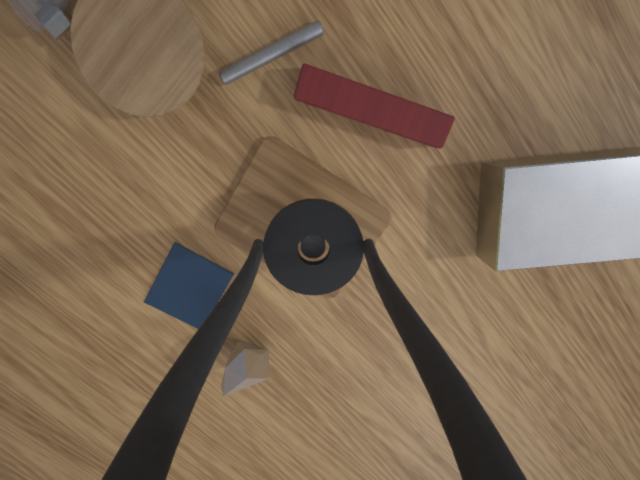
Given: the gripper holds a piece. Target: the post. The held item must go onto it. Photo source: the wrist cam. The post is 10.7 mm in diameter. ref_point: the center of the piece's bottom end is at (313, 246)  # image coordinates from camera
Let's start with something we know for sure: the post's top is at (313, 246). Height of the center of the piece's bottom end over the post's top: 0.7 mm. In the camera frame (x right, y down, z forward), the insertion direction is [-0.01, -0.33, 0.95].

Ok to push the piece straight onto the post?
Yes. It's lined up and straight, so slide it straight on.

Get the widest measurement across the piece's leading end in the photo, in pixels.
98

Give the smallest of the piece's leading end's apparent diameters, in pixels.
92

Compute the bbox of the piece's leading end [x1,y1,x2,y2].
[264, 198, 362, 290]

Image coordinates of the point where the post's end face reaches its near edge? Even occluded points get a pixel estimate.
(313, 234)

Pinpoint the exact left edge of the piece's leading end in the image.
(264, 246)

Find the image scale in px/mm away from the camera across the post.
2.2

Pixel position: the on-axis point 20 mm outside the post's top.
(313, 265)

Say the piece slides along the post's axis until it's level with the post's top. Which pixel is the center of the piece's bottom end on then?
(313, 246)

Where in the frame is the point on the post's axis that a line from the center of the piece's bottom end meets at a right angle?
(313, 247)
